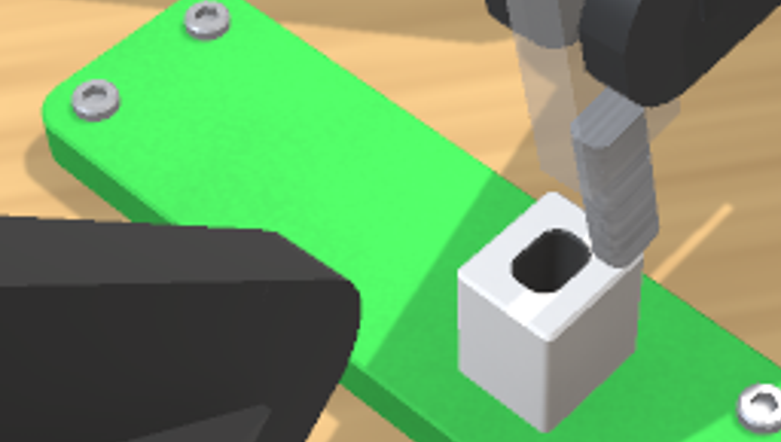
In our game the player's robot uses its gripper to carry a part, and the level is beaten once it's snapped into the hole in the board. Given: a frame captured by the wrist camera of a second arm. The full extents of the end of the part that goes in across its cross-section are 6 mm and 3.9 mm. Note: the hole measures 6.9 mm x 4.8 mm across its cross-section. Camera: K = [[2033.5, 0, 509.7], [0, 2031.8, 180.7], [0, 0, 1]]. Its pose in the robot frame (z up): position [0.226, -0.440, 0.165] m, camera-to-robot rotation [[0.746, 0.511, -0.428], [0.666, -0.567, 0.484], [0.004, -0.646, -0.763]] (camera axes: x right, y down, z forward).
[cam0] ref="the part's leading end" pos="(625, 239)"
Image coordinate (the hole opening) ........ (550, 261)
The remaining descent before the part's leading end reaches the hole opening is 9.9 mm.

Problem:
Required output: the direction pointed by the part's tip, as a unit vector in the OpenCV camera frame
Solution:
[0.13, 0.59, 0.80]
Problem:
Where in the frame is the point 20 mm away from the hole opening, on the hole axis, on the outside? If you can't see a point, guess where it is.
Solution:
(555, 110)
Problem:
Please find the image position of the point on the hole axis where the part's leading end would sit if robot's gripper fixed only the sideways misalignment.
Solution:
(553, 189)
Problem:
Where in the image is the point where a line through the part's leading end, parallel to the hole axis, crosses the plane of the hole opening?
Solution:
(620, 310)
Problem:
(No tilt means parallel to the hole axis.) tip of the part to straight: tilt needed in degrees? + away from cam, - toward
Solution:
-5°
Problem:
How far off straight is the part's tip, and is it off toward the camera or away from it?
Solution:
5°, away from the camera
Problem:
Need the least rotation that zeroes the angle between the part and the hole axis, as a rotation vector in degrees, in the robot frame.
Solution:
[-8, 3, 0]
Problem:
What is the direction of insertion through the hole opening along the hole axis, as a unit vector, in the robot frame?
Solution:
[0.00, 0.00, -1.00]
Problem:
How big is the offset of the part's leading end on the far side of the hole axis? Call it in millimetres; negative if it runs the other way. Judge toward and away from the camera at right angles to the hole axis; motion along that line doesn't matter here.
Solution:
-5.1
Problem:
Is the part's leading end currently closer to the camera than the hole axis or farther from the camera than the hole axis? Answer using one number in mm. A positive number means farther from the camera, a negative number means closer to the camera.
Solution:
-5.1
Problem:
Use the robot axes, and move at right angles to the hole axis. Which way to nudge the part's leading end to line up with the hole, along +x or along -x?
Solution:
-x
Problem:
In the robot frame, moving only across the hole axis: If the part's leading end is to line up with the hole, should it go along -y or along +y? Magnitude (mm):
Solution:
+y, 0.1 mm
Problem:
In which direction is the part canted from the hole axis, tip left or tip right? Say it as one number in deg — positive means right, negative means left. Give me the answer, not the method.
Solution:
7
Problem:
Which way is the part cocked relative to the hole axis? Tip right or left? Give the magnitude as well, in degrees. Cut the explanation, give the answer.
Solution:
right, 7 deg
